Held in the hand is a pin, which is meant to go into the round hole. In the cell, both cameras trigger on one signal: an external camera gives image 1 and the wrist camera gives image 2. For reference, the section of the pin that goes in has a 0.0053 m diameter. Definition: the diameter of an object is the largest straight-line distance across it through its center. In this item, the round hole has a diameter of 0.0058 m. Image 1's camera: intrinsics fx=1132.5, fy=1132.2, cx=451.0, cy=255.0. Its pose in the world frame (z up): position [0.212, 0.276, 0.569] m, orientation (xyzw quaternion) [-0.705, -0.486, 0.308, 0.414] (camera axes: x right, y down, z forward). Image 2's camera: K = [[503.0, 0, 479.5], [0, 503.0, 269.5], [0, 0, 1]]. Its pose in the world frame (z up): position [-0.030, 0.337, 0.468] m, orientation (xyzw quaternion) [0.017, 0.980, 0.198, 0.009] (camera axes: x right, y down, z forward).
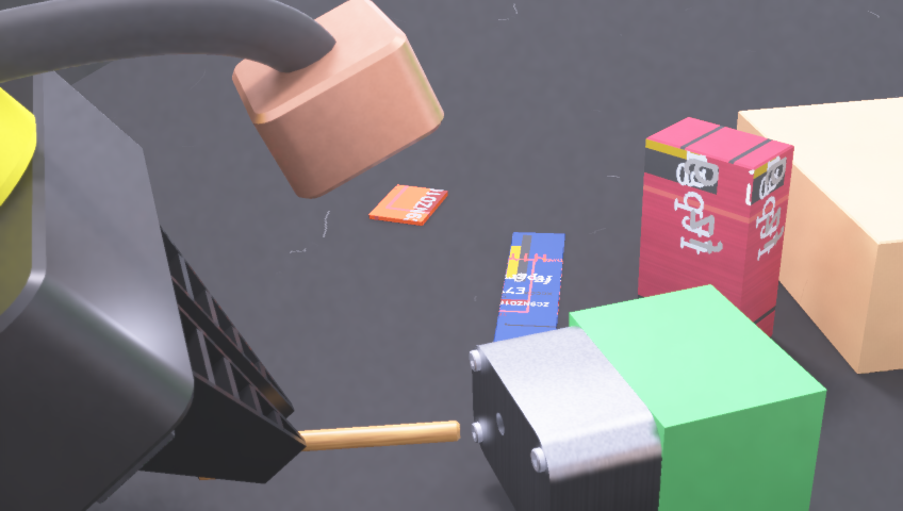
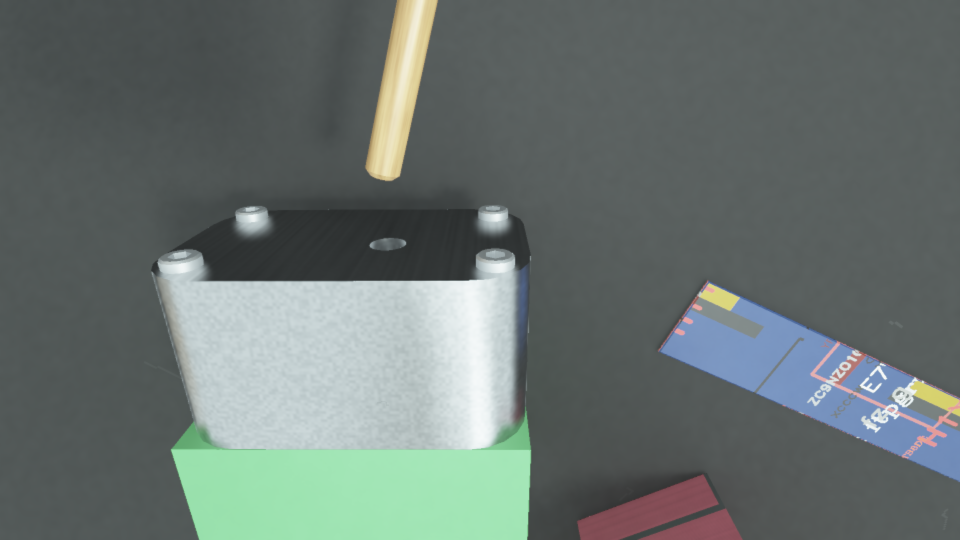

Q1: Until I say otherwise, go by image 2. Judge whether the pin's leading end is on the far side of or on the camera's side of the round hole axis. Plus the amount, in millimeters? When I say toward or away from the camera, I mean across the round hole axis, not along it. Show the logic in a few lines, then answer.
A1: Image 2: tip at (381, 176), round hole at (388, 244)
Image 1: tip at (459, 430), round hole at (500, 423)
Let g be the gap along the axis, d the offset away from image 2's camera, and s the offset to the right in image 2
s ≈ -0.1 mm
In image 2 it looks 10.3 mm out along the axis: 0.94 g + 0.33 d = 10.3
In image 1 it looks -0.5 mm across the axis (down is positive): 0.9 d - 0.44 s = -0.5
Solving: g = 11.2 mm, d = -0.6 mm
Final answer: 0.6 mm to the camera's side
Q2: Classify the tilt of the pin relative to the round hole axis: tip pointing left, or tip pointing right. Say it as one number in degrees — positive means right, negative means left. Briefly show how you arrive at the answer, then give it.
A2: Tip at (381, 176)
20 mm back along its center line: (409, 38)
If it were straight, that would be at (369, 32)
The difference has a component of 39.8 px right
At about 7.33 px/mm, that's 39.8 / 7.33 = 5.4 mm
Its back end leans asin(5.4 / 20) = 16° that way, so its tip points left
Final answer: -16
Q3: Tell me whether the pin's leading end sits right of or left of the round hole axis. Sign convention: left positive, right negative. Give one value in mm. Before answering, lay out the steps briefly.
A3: Tip at (381, 176), round hole at (388, 244)
Gap along the axis ≈ 11.2 mm
Pushed straight in, it lands at (387, 245)
Its miss has a component of 0.8 px left
Scale that way ≈ 6.27 px/mm
Offset = 0.8 / 6.27 = 0.1 mm
Final answer: 0.1
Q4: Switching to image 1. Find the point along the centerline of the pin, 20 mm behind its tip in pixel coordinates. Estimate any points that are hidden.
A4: (382, 435)
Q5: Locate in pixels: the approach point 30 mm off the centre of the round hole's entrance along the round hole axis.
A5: (390, 448)
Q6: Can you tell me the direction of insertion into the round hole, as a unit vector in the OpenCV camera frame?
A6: [0.95, -0.17, 0.26]
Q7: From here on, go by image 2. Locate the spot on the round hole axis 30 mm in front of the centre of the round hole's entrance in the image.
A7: (371, 41)
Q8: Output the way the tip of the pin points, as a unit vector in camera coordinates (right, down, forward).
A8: [-0.27, 0.90, 0.36]
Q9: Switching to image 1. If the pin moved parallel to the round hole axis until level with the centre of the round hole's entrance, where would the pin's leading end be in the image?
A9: (500, 421)
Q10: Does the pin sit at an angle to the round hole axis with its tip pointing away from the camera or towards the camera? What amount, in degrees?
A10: 13 degrees towards
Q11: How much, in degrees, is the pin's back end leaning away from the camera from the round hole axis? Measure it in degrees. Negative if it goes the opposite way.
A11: 13
